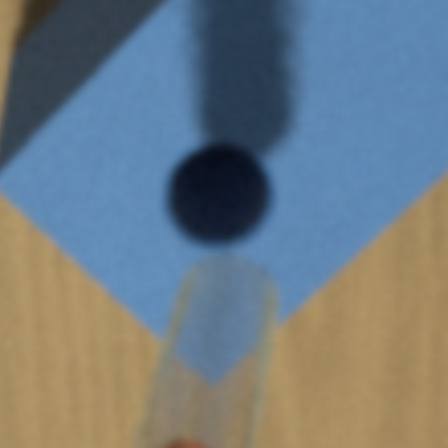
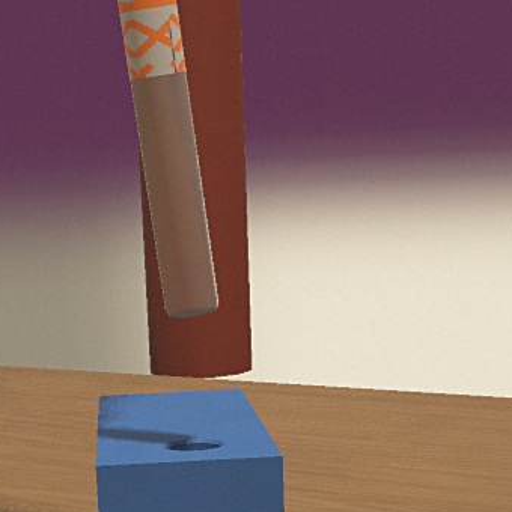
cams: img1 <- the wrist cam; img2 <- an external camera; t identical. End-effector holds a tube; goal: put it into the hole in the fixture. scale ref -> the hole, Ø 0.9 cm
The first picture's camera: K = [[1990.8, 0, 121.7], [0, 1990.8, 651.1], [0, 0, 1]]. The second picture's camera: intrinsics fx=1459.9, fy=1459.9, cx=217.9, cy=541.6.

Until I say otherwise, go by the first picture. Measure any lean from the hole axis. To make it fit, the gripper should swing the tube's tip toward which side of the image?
Left
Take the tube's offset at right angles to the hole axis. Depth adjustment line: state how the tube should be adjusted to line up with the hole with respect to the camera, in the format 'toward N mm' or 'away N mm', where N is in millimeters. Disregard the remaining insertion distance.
toward 1.2 mm
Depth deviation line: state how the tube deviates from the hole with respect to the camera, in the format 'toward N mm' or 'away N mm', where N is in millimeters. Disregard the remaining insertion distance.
away 1.2 mm
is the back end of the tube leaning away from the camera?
no
